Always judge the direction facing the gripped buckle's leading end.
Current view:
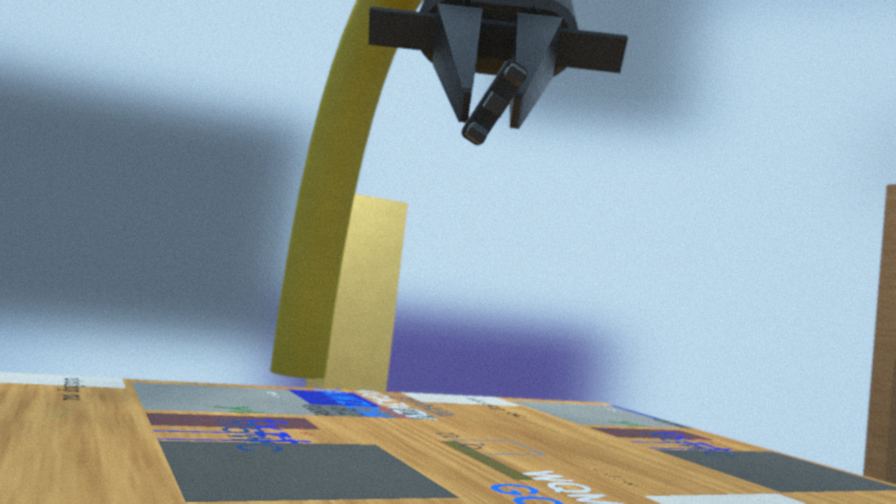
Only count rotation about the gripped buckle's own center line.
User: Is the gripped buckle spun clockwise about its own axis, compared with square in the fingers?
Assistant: Yes
